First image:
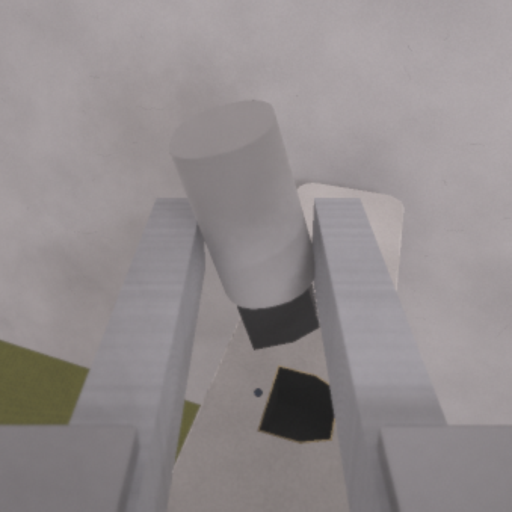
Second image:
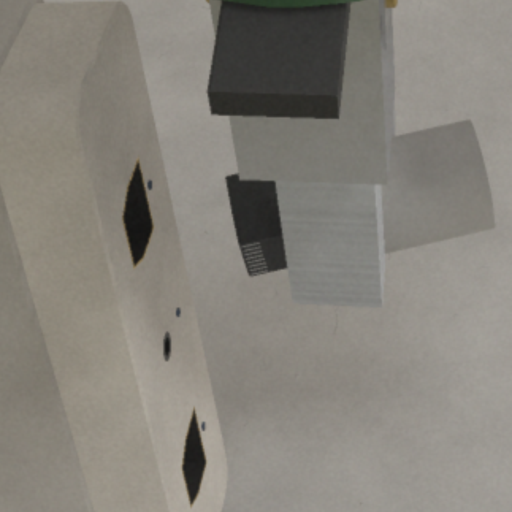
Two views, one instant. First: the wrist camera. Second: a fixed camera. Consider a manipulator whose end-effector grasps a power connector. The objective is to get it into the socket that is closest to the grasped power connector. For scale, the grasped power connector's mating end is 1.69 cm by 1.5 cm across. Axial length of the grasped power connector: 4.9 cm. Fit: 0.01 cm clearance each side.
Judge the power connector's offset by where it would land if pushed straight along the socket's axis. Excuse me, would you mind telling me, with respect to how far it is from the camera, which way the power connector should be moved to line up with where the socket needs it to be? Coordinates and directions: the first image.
Nearer the camera
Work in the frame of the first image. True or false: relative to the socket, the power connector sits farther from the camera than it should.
True
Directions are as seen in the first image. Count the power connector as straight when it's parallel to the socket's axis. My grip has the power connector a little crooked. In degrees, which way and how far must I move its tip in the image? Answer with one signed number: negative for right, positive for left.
16°
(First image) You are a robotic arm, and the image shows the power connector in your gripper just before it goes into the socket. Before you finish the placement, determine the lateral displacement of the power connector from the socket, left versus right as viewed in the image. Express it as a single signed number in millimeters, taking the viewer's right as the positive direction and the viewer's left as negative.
-5 mm
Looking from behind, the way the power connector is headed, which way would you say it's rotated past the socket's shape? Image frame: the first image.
Counterclockwise.
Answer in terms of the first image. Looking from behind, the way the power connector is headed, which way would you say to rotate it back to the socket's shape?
Clockwise.
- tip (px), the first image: (285, 315)
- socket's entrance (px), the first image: (301, 405)
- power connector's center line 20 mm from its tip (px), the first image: (262, 248)
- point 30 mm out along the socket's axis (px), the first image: (309, 308)
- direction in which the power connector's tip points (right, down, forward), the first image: [0.26, 0.86, 0.45]
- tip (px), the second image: (238, 230)
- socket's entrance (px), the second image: (137, 217)
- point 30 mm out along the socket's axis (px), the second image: (289, 217)
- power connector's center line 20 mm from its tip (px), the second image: (336, 207)
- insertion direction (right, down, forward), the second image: [-0.98, 0.01, 0.19]
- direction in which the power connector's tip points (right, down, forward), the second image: [-0.97, 0.23, 0.02]
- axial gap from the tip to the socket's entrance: 18 mm
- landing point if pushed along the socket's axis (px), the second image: (152, 230)
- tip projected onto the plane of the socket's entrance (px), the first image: (282, 367)
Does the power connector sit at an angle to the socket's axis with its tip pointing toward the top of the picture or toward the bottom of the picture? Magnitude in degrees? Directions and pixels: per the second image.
13° down
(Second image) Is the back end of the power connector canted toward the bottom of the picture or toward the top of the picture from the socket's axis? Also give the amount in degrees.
13° up
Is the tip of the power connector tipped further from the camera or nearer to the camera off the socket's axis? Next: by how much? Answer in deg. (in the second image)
9° nearer
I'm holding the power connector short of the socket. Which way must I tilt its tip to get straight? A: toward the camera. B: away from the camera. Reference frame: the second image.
B
